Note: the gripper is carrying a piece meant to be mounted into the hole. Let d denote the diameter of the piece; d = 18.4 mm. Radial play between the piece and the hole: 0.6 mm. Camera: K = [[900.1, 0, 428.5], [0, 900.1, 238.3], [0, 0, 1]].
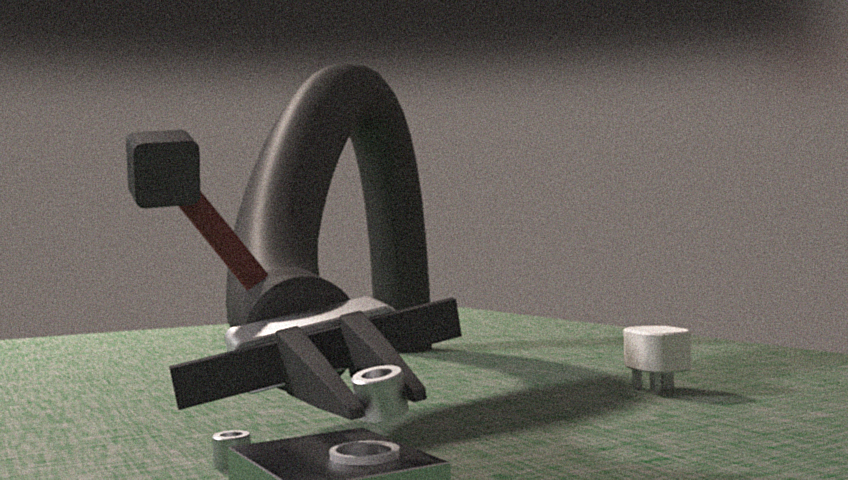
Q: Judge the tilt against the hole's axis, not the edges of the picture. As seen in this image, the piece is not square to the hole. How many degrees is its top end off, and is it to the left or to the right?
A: 8 degrees, to the left
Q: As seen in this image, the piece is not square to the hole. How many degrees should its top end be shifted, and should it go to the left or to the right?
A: 8 degrees, to the right
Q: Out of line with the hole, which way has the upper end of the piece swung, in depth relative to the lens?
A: Toward the lens
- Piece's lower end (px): (383, 412)
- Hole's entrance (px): (364, 448)
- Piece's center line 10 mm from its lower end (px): (379, 386)
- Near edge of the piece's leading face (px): (384, 421)
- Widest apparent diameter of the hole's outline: 55 px
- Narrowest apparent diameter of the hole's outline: 13 px
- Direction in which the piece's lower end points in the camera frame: [0.16, 0.98, 0.15]
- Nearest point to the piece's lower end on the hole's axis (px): (363, 413)
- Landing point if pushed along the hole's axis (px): (384, 447)
